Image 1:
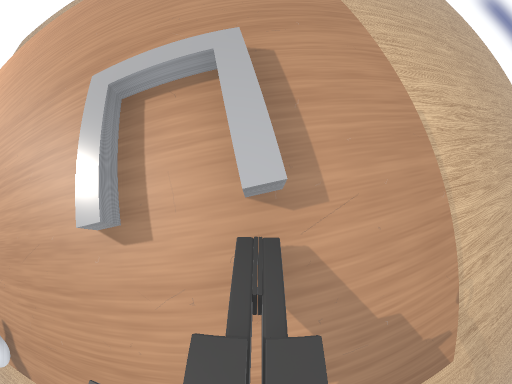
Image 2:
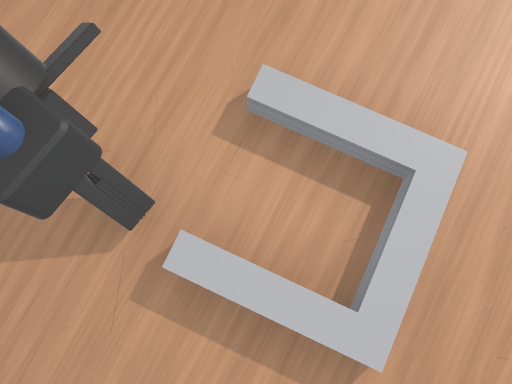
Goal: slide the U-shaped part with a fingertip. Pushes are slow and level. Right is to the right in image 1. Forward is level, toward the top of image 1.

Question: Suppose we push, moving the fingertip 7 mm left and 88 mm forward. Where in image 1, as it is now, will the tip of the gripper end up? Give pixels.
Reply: (246, 114)

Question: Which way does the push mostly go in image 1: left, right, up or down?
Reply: up

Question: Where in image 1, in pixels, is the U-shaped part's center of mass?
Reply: (161, 100)

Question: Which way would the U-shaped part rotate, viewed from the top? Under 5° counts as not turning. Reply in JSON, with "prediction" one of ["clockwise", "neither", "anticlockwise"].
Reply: {"prediction": "anticlockwise"}
